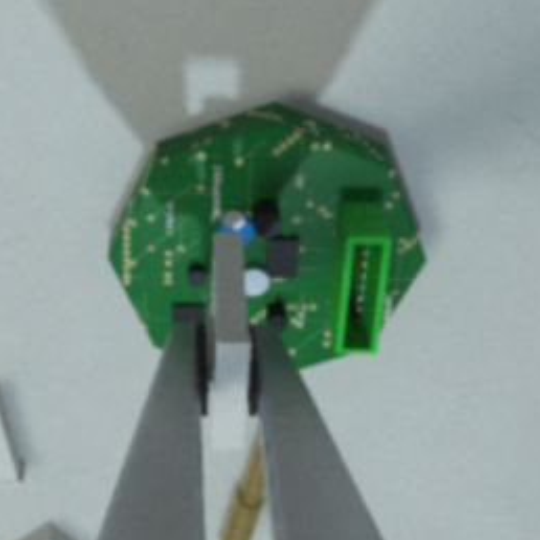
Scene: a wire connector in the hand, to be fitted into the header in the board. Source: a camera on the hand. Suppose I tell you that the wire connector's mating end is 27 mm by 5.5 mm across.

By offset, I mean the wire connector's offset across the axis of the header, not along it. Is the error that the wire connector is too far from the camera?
No
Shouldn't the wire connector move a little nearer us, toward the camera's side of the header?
No
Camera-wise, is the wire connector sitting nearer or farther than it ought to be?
nearer
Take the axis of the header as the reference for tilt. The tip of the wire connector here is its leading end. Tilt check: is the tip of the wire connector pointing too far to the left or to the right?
right
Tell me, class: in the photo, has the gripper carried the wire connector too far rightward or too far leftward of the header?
It has carried it too far leftward.
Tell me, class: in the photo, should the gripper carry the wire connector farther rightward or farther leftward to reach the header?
It should carry it farther rightward.
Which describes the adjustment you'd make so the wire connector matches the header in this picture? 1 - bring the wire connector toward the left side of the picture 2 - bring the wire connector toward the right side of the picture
2
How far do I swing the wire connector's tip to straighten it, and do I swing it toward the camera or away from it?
6°, away from the camera
